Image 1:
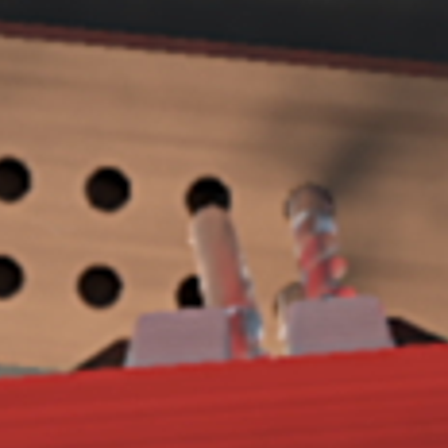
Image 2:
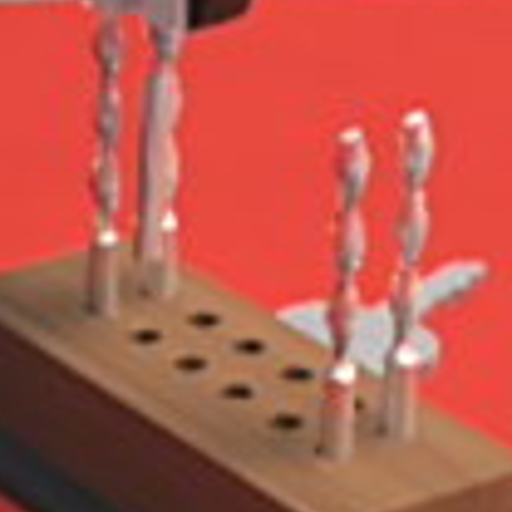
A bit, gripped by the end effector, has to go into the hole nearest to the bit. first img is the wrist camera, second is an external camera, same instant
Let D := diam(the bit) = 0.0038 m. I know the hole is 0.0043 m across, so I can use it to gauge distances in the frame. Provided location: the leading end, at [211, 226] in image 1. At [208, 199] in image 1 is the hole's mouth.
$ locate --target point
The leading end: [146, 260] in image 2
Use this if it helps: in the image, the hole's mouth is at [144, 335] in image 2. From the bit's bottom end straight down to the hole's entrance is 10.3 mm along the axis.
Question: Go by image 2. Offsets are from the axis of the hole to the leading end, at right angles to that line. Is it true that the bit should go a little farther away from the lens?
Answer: No
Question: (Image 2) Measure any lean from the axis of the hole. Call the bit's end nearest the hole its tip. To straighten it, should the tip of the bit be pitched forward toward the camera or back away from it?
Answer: The tip should be pitched back away from the camera.
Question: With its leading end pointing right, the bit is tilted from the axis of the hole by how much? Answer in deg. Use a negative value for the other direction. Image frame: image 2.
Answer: -2
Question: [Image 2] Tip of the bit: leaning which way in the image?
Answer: Left
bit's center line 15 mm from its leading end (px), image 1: [226, 288]
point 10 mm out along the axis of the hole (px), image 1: [206, 220]
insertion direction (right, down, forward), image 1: [0.05, -0.21, 0.98]
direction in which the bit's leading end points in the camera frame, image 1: [-0.05, -0.33, 0.94]
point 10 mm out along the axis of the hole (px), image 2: [146, 264]
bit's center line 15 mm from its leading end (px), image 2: [153, 145]
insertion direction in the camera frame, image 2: [0.04, 0.93, 0.36]
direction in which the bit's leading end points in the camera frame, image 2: [-0.01, 0.98, 0.22]
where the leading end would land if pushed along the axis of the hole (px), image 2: [145, 333]
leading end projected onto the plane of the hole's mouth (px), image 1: [212, 204]
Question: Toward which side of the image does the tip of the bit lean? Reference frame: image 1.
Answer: Left
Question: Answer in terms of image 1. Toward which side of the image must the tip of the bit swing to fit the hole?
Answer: Right
